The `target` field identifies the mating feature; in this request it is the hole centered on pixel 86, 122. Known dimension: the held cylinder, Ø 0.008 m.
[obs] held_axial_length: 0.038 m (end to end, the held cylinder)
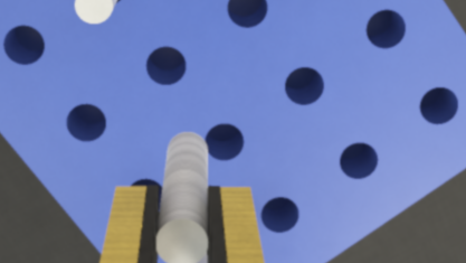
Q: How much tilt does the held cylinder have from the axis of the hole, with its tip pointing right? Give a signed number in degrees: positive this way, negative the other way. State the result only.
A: 1

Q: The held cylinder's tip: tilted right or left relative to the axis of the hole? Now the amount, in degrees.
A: Right, 1°

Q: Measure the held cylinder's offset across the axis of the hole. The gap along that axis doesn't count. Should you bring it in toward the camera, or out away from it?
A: Out away from it

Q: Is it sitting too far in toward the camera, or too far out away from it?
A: Too far in toward the camera

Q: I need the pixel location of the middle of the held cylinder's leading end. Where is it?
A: [187, 150]

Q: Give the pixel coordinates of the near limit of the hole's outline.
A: [89, 104]

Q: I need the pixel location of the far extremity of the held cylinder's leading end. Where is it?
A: [183, 169]

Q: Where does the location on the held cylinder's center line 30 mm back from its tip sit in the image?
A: [183, 219]

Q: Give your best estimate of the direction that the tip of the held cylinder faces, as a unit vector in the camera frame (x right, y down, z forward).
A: [-0.02, -0.19, 0.98]

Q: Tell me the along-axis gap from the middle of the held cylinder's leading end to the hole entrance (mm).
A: 41.3 mm

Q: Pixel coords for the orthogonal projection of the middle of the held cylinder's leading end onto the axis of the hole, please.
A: [60, 192]

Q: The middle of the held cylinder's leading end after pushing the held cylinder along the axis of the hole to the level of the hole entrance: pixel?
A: [187, 89]
